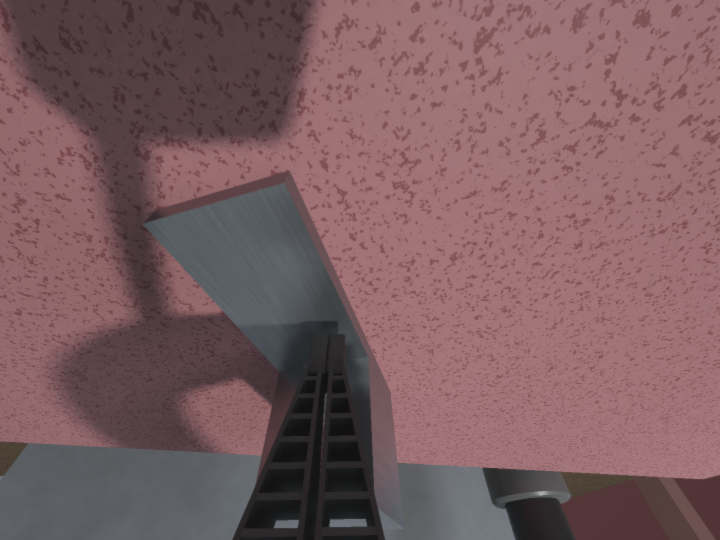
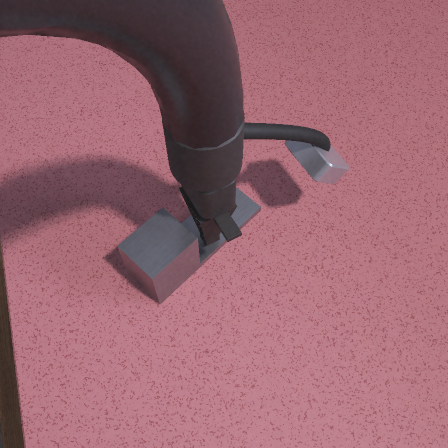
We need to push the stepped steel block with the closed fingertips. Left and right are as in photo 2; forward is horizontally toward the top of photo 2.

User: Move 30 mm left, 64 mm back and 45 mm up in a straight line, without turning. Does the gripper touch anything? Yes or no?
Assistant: Yes
